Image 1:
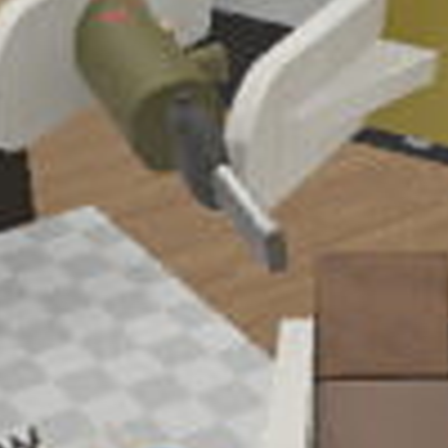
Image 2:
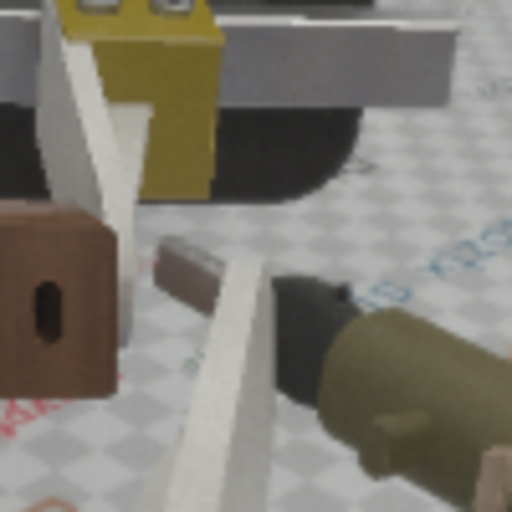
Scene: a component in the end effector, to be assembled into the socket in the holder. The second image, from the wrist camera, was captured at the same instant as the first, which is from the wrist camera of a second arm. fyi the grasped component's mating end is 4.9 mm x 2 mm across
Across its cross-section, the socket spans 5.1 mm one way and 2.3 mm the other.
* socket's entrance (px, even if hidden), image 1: (383, 303)
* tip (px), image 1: (276, 252)
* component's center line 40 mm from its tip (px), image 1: (127, 60)
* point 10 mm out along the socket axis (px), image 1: (382, 215)
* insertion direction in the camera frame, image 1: [0.04, 0.69, -0.72]
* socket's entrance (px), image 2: (48, 313)
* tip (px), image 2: (164, 261)
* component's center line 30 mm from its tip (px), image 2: (429, 405)
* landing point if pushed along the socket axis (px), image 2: (159, 257)
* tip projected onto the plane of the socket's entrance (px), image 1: (275, 271)

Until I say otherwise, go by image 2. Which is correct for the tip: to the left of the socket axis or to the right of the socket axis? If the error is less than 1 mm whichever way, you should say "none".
right

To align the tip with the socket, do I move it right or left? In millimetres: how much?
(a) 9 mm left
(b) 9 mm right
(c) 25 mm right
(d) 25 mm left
a

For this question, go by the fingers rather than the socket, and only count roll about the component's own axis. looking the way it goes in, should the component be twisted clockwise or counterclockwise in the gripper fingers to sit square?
counterclockwise

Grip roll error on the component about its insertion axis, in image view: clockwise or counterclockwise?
clockwise

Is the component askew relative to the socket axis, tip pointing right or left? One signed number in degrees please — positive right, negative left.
-26.3

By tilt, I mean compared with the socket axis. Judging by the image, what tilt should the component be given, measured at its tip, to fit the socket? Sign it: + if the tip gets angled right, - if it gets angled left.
26.3°

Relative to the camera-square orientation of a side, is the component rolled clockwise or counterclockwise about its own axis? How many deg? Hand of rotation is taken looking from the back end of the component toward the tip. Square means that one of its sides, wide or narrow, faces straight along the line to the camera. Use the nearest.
counterclockwise, 28.8 deg

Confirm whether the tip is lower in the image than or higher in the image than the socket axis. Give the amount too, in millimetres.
higher, 4 mm

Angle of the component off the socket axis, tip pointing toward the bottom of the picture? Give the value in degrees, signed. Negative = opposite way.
-14.1

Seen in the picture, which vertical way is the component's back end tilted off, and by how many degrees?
Down, 14.1°

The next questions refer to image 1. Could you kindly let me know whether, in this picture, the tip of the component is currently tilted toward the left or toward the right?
The tip is tilted toward the right.

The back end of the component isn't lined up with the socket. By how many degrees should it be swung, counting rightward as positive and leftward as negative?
+25.8°
